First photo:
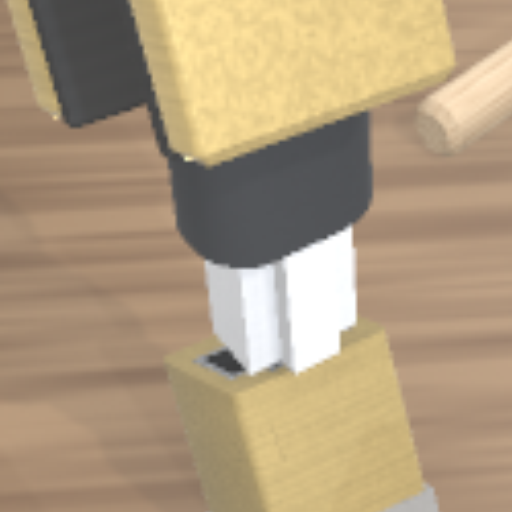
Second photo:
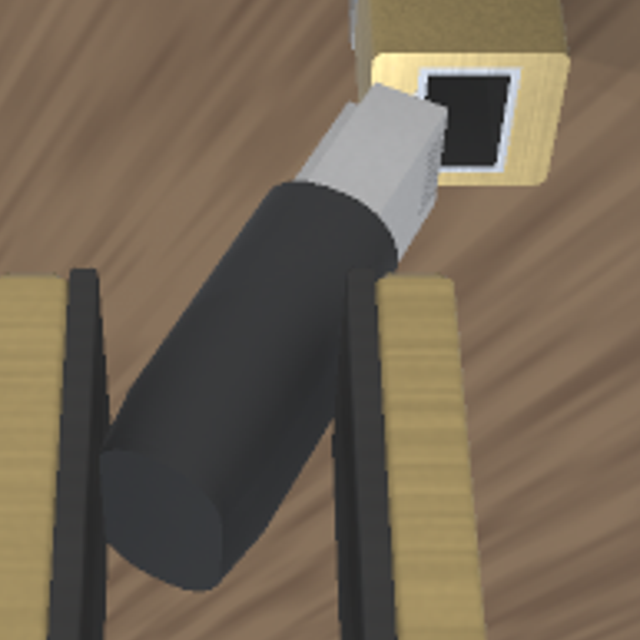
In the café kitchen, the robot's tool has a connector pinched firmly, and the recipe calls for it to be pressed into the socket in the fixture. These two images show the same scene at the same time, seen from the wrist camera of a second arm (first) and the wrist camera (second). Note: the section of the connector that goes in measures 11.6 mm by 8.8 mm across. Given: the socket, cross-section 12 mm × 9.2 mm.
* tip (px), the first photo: (285, 329)
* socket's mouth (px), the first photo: (272, 343)
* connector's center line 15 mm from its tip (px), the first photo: (275, 210)
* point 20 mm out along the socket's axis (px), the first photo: (216, 144)
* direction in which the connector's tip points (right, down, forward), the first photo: [-0.05, 0.63, 0.77]
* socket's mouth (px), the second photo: (462, 121)
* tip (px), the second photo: (406, 142)
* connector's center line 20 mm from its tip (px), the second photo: (302, 301)
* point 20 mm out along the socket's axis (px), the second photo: (482, 308)
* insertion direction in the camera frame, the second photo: [0.00, -0.78, 0.62]
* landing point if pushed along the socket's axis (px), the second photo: (404, 118)
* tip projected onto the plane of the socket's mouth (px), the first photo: (293, 356)

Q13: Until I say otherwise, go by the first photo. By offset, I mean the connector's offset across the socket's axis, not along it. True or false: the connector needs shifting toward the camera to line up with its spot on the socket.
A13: False

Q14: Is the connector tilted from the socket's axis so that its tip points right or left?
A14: left

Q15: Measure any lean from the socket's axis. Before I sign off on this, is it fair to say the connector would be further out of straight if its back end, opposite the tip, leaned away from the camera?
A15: No

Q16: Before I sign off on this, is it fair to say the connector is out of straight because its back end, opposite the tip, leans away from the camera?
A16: No

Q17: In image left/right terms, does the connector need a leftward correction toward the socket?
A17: Yes

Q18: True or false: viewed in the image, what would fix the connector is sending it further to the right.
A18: False

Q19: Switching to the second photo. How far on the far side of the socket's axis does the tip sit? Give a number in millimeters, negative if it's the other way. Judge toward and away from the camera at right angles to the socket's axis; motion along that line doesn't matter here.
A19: -1.1

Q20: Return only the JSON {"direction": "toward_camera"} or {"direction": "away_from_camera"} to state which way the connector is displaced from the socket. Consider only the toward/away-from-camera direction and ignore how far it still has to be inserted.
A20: {"direction": "toward_camera"}
